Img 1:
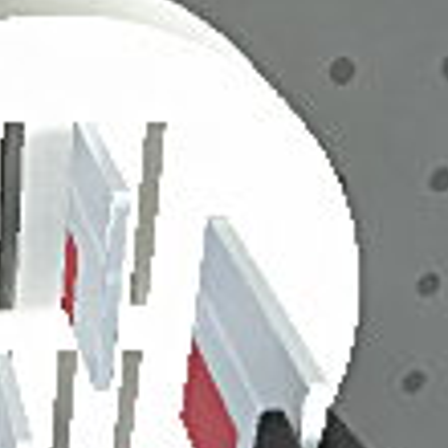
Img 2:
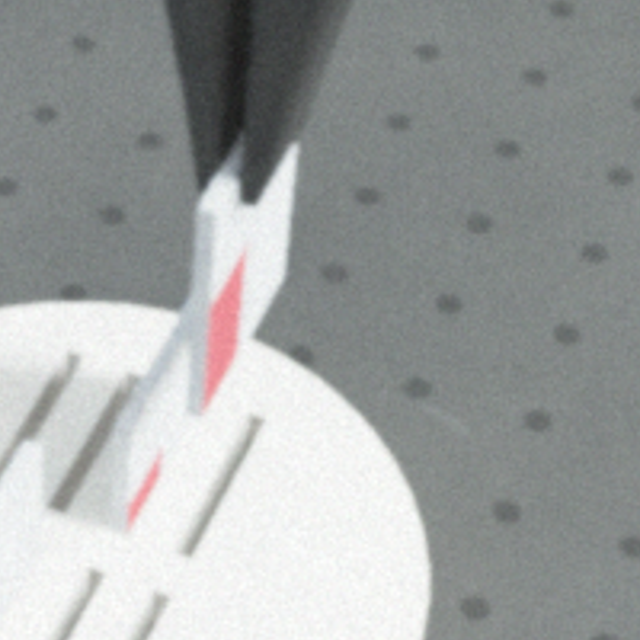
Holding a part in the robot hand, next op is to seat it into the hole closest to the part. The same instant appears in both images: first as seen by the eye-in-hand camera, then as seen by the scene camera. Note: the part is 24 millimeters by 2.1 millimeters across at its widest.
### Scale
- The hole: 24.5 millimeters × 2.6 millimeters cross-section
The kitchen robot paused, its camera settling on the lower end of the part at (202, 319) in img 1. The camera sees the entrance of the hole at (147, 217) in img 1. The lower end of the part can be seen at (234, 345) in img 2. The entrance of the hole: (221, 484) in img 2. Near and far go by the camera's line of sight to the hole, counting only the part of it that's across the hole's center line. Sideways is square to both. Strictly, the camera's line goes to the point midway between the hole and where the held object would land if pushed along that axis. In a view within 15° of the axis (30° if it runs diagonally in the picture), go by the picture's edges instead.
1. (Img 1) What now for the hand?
It's lined up and straight, so guide it straight in.
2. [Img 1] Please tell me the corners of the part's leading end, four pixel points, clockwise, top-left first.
(205, 212), (225, 213), (197, 416), (178, 417)
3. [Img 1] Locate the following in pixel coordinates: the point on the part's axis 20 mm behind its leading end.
(256, 428)
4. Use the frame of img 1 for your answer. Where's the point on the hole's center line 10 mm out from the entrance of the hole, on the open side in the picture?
(167, 255)
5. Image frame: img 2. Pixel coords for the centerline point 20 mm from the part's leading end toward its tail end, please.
(245, 218)
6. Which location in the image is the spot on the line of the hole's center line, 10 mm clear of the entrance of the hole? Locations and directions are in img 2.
(226, 430)
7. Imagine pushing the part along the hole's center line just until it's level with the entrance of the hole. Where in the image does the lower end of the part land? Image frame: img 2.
(222, 483)
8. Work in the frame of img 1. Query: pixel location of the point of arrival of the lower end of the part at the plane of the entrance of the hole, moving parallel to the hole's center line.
(147, 215)
